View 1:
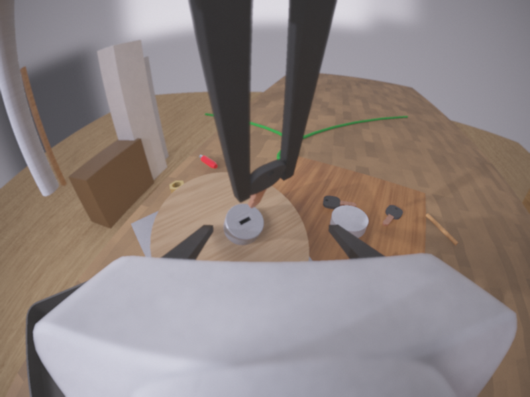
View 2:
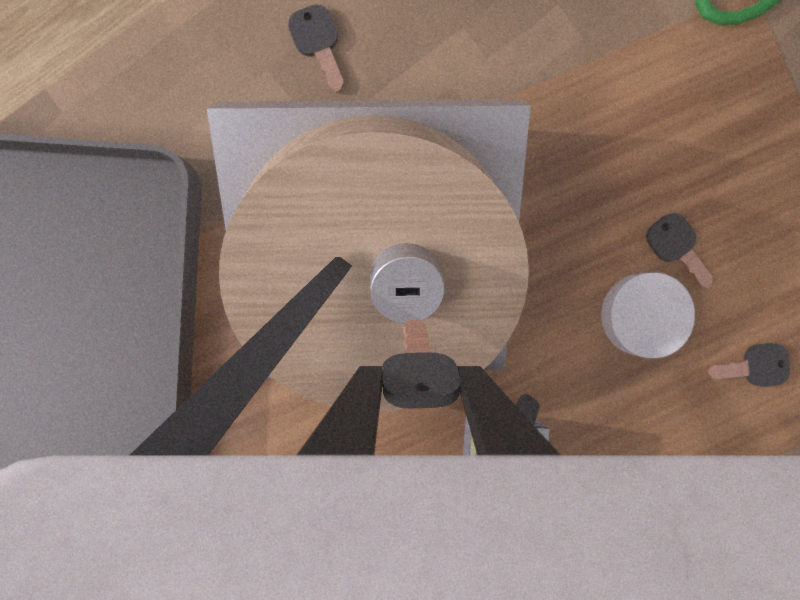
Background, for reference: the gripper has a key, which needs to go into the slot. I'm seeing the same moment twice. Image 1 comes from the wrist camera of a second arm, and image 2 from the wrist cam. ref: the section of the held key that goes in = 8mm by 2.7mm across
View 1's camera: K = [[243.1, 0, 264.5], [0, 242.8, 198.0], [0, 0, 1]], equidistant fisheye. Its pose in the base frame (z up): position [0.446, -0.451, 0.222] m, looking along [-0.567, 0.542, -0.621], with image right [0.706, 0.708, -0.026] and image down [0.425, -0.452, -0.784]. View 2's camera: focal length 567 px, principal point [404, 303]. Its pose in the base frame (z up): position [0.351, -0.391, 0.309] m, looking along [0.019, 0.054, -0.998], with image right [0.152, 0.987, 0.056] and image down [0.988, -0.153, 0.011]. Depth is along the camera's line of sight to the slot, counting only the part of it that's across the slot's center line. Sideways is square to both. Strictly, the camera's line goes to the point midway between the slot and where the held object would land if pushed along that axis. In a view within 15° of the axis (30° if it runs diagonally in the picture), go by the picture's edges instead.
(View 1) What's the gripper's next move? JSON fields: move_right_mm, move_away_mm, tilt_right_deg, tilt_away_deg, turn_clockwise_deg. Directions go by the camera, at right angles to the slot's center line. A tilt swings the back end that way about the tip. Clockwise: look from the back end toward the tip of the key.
{"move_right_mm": 0.0, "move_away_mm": 0.1, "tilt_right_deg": 0, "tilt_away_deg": 0, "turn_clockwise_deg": 0}
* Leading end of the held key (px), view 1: [252, 205]
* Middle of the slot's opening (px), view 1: [245, 220]
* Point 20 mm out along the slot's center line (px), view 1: [251, 207]
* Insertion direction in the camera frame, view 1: [-0.26, 0.48, 0.84]
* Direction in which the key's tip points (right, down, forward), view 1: [-0.26, 0.48, 0.84]
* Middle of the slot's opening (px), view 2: [407, 291]
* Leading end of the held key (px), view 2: [412, 323]
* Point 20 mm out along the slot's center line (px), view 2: [411, 319]
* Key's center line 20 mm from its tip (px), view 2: [417, 358]
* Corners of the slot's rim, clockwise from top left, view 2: [395, 287], [419, 287], [419, 295], [395, 296]
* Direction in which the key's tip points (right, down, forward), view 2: [-0.06, -0.47, 0.88]
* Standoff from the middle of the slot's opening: 22.3 mm
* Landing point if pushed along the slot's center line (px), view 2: [407, 291]
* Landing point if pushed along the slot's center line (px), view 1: [245, 220]
